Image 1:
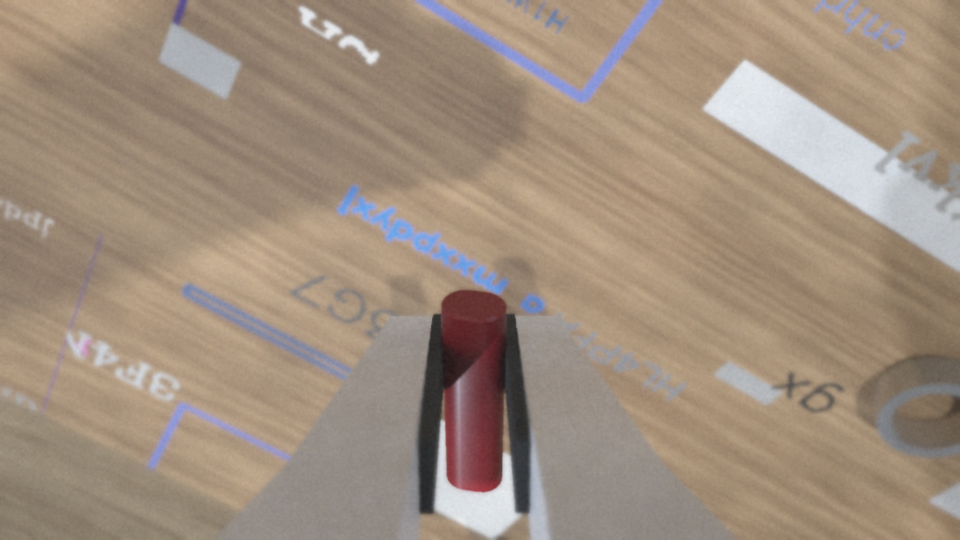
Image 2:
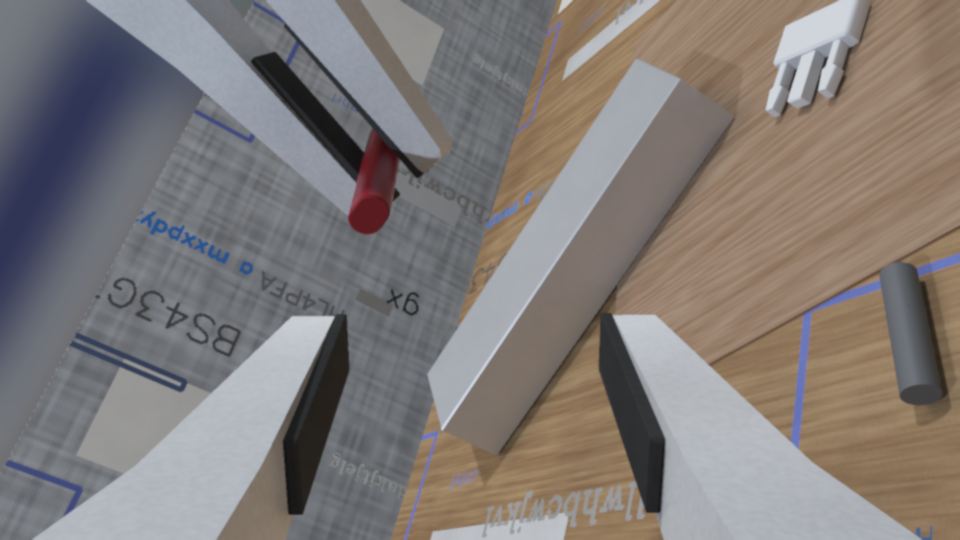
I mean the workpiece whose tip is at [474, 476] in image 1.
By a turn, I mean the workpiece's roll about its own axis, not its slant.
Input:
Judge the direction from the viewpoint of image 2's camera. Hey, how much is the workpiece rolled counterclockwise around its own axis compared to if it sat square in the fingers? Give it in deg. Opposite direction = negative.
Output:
11.6
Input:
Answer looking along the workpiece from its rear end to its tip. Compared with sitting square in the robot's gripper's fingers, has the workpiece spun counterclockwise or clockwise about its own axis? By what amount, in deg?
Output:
clockwise, 11.6 degrees
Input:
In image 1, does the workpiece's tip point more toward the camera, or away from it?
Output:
away
